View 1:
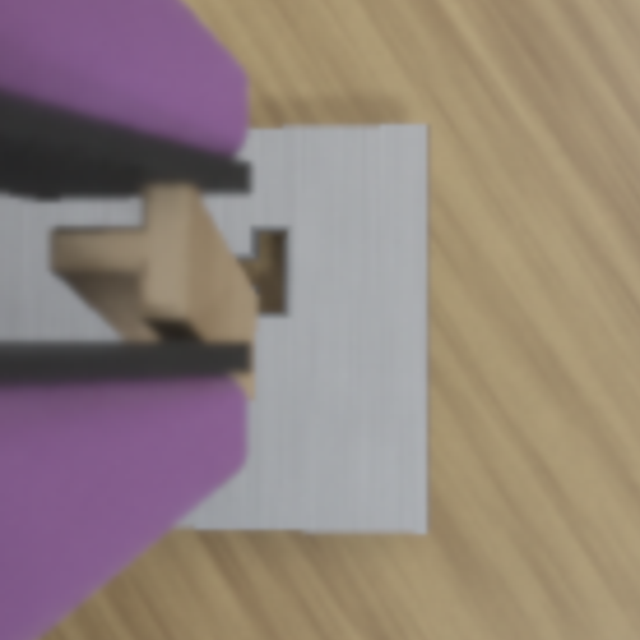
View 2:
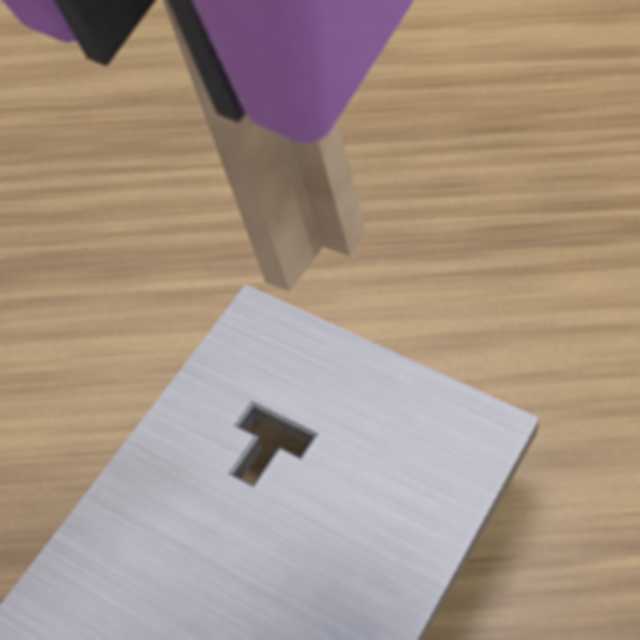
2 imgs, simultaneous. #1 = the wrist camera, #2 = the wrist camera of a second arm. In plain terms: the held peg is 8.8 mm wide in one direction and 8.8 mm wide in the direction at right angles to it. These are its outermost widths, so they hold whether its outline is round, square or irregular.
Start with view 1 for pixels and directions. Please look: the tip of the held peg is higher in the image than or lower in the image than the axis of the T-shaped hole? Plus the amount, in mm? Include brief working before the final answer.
Tip at (204, 349), T-shaped hole at (243, 271)
Gap along the axis ≈ 41.8 mm
Pushed straight in, it lands at (263, 358)
Its miss has a component of 87.4 px toward the bottom of the picture
Scale that way ≈ 9.25 px/mm
Offset = 87.4 / 9.25 = 9.4 mm
Final answer: lower, 9.4 mm
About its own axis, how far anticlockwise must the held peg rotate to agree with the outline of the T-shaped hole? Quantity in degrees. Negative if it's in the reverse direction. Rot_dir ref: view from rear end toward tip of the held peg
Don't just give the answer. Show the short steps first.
Across its tip, its midline runs from (159, 349) to (249, 349)
Matched to the T-shaped hole, that would run from (159, 349) to (249, 349)
So it's rolled about 0°
Final answer: 0
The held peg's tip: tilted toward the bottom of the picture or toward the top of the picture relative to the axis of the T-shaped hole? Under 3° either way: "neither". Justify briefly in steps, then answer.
Tip at (204, 349)
30 mm back along its center line: (142, 276)
If it were straight, that would be at (136, 338)
The difference has a component of 62.8 px toward the top of the picture
At about 14.8 px/mm, that's 62.8 / 14.8 = 4.2 mm
Its rear end leans asin(4.2 / 30) = 8° that way, so its tip points toward the bottom of the picture
Final answer: down
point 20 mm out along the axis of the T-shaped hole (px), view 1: (216, 257)
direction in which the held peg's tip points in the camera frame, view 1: [0.18, 0.17, 0.97]
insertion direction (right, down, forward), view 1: [0.19, 0.03, 0.98]
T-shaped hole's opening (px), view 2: (263, 448)
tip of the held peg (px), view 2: (304, 257)
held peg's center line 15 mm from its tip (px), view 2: (267, 141)
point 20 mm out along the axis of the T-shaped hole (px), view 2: (240, 360)
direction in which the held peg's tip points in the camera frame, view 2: [0.15, 0.67, 0.73]
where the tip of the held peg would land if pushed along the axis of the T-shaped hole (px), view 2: (338, 467)
